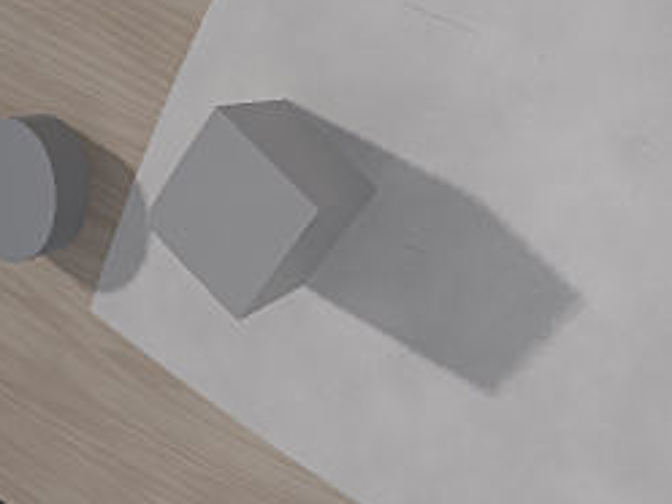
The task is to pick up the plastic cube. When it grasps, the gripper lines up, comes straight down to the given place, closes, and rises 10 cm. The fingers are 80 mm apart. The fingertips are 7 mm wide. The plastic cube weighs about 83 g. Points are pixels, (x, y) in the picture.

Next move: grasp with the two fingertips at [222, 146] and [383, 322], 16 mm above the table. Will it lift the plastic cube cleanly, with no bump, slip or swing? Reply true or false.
true
